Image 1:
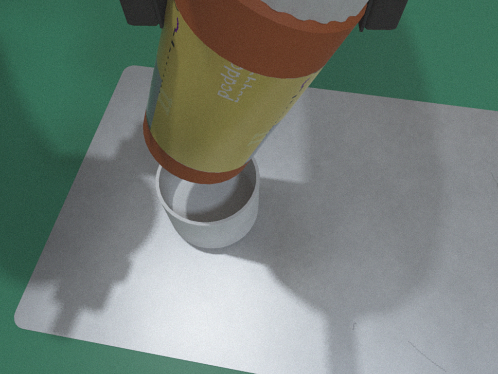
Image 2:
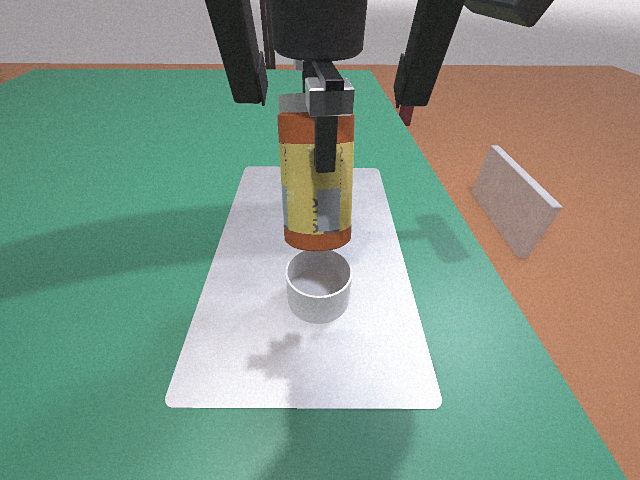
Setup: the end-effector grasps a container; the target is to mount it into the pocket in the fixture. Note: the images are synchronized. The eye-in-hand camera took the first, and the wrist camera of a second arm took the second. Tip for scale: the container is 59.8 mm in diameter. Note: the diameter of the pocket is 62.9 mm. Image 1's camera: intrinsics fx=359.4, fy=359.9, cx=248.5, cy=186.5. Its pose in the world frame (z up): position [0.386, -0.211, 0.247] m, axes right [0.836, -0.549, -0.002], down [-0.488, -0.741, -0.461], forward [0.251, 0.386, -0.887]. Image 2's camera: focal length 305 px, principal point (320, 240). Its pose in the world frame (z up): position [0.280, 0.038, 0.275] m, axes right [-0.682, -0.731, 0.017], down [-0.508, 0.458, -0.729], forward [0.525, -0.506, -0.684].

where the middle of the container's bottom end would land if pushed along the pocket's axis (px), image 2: (317, 270)
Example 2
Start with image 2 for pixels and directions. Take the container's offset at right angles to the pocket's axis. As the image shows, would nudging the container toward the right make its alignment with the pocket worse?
No
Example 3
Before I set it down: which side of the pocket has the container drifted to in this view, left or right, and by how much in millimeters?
Left, 1.7 millimeters
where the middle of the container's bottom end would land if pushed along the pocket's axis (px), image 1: (208, 174)
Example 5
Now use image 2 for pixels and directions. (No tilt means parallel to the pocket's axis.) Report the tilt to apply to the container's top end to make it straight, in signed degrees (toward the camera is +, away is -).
+21°
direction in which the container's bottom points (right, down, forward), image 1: [-0.36, 0.40, 0.84]
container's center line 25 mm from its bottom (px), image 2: (317, 212)
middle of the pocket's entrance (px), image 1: (207, 176)
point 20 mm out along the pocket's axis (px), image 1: (204, 160)
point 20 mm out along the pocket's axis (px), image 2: (319, 256)
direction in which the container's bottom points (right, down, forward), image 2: [0.01, 0.93, 0.37]
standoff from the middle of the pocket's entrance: 43.1 mm
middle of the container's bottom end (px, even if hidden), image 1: (199, 135)
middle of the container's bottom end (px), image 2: (317, 238)
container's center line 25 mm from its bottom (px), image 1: (212, 108)
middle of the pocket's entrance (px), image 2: (318, 270)
